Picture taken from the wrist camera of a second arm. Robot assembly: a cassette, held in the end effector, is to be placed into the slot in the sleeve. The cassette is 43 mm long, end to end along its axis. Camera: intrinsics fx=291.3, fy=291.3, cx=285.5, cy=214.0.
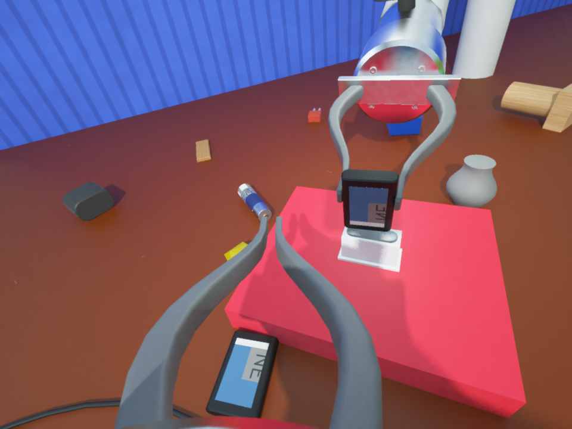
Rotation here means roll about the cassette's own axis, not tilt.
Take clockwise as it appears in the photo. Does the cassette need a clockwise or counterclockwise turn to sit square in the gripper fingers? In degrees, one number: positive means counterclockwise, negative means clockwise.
-5
